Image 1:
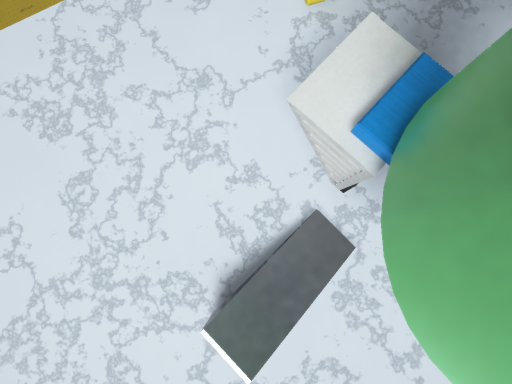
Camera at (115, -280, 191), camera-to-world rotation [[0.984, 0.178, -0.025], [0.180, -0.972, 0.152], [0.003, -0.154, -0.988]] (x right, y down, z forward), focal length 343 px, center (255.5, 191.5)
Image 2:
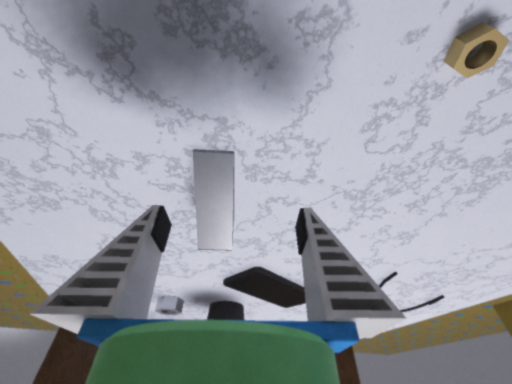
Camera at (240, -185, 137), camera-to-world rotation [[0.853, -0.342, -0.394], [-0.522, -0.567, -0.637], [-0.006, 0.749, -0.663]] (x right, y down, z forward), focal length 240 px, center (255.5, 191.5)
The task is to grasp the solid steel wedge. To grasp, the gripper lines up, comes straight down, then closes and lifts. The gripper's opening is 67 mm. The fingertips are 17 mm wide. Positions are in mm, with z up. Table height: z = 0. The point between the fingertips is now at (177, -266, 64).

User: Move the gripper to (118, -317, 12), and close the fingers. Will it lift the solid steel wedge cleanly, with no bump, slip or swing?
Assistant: Yes.
